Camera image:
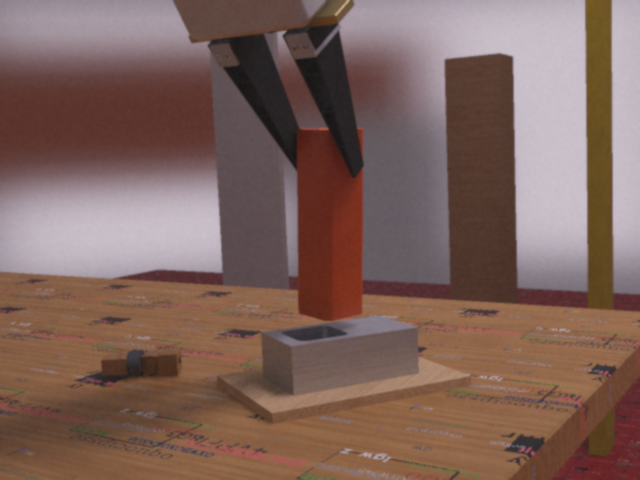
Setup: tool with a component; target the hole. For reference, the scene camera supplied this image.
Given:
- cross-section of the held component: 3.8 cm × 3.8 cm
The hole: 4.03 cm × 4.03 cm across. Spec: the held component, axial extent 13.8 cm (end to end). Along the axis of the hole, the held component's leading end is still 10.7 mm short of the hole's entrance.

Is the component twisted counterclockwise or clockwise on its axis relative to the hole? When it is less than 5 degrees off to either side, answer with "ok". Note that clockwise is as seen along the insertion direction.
counterclockwise
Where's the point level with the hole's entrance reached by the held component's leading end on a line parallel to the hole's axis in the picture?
(330, 326)
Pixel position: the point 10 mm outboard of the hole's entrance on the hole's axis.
(313, 319)
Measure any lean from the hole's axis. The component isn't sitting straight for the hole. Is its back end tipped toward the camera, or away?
Toward
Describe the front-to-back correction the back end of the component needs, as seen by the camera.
Leaning away from the camera
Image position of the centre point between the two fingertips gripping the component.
(332, 172)
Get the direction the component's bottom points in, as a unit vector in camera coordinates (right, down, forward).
[0.00, 0.99, 0.16]
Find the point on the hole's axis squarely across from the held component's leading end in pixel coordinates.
(313, 318)
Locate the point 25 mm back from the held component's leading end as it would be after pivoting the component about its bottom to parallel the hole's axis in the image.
(328, 280)
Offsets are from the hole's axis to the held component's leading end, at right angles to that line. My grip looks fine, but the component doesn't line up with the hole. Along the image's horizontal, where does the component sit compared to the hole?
To the right of it.
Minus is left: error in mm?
12.6 mm
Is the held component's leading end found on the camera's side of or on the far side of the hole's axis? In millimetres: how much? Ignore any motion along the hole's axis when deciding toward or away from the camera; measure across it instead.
Unclear from this view: somewhere between 14.0 mm to the far side and 29.0 mm to the far side. A closer look or another angle would help.
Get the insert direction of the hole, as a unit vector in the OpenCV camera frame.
[0.04, 0.99, 0.10]
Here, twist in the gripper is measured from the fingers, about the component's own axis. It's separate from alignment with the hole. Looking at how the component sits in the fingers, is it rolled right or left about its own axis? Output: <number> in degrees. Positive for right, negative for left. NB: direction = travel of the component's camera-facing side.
-15
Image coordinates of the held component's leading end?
(330, 312)
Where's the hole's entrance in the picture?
(314, 333)
